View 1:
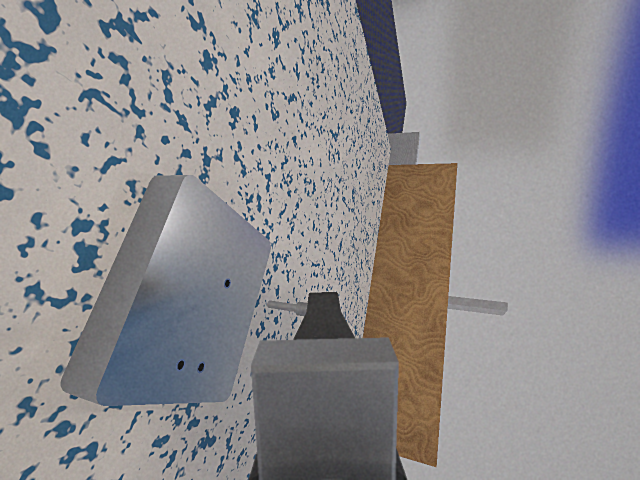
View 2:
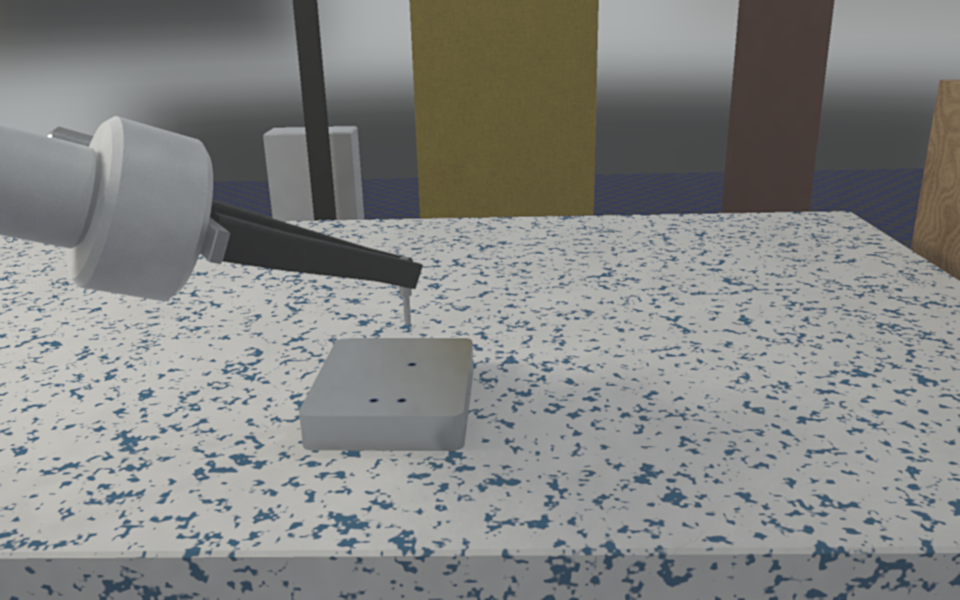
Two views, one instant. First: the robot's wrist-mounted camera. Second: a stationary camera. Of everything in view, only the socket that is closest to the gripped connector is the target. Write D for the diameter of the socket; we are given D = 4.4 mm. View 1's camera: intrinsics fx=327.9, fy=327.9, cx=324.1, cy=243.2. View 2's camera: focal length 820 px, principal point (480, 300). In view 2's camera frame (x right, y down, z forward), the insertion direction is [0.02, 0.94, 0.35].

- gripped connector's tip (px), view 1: (268, 304)
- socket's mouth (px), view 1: (227, 283)
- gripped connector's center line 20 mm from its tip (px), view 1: (301, 308)
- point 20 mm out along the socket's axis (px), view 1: (256, 287)
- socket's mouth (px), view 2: (412, 364)
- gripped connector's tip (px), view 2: (407, 323)
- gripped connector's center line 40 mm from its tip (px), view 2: (403, 258)
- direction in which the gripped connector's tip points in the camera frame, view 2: [0.02, 0.94, 0.35]
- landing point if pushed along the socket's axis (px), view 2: (410, 370)
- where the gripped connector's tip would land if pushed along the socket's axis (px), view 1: (223, 297)

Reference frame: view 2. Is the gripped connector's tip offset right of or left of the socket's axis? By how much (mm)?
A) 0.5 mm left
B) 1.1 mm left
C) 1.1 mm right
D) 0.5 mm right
B

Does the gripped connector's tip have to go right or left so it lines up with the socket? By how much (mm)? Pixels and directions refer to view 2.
right, 1.1 mm

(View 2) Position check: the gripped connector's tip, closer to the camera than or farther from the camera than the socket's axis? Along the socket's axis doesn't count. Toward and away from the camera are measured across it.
closer

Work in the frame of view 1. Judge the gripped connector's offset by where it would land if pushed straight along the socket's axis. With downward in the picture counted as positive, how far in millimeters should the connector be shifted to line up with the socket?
-8.1 mm

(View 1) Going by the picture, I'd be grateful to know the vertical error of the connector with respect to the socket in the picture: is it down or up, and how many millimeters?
Down, 8.1 mm

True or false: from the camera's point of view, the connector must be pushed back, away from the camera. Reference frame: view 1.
True
